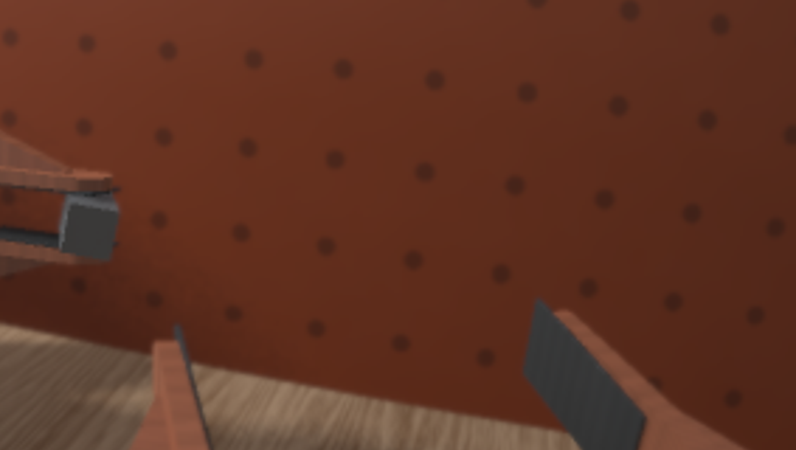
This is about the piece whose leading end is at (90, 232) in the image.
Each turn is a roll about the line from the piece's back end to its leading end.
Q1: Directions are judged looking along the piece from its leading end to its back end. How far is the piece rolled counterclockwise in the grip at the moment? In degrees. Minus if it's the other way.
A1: -8.9
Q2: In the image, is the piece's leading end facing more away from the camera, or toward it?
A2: toward
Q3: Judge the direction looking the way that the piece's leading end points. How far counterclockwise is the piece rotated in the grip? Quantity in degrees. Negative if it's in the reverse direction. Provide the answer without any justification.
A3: 8.9
